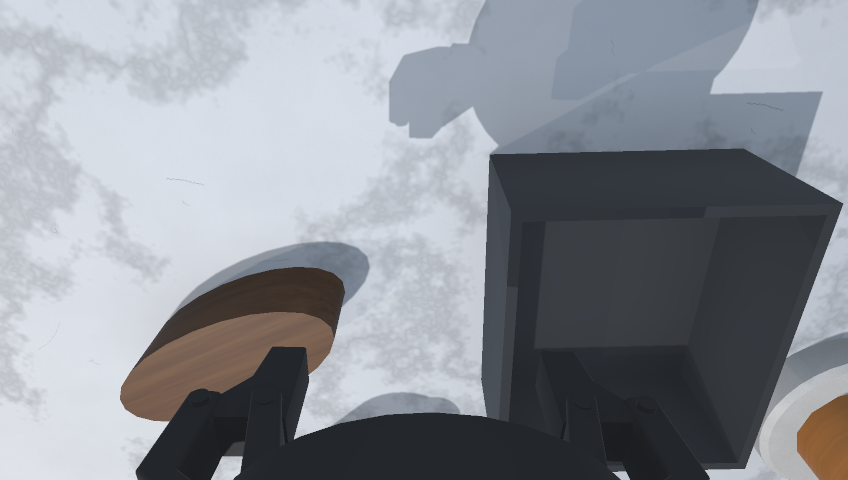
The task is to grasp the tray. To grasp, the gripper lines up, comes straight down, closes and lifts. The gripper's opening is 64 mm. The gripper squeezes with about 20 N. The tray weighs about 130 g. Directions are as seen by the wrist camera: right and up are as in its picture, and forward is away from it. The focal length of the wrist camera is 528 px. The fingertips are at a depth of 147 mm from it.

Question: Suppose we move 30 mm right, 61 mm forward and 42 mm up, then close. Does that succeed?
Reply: Yes.

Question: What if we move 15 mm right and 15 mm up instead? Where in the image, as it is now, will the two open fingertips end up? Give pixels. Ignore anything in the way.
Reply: [360, 310] and [590, 314]

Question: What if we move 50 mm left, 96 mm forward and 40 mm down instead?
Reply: [245, 402] and [384, 404]
